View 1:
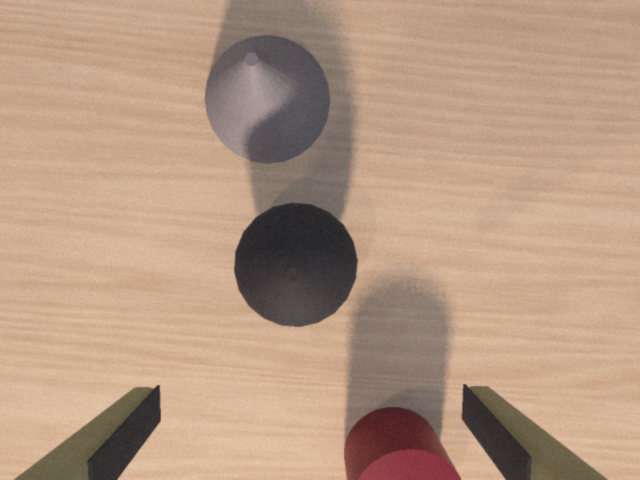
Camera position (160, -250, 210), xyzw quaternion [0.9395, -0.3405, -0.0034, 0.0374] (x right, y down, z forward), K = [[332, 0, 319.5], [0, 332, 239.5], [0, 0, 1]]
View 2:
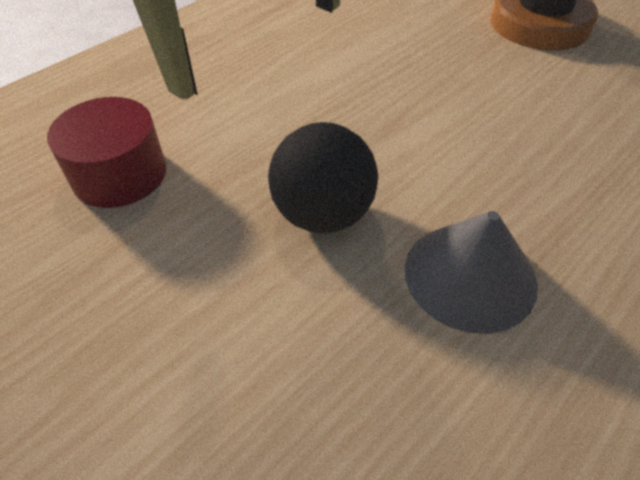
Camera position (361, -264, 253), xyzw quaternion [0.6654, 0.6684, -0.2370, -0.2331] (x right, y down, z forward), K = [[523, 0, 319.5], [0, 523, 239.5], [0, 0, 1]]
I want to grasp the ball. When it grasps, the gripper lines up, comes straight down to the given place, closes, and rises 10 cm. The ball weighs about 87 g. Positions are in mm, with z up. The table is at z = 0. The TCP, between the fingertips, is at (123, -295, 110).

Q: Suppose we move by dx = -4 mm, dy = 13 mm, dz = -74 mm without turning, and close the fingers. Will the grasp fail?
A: Yes

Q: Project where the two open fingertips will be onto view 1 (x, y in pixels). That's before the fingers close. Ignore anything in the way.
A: (203, 310) and (380, 310)

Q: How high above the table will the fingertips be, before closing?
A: 36 mm

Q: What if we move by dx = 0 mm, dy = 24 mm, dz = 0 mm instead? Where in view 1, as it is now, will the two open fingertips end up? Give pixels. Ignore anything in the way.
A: (108, 345) and (414, 344)

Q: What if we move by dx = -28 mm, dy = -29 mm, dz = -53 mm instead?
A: (207, 421) and (403, 420)

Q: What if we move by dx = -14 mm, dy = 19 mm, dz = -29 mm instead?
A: (136, 348) and (374, 347)

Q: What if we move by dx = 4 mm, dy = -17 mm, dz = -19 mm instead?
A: (223, 400) and (475, 399)

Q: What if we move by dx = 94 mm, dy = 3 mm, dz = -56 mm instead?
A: (363, 204) and (561, 206)

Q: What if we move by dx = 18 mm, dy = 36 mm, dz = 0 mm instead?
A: (125, 277) and (436, 278)

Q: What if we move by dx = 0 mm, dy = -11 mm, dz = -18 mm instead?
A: (202, 397) and (458, 396)

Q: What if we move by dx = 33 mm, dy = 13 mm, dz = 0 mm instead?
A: (215, 304) and (521, 304)
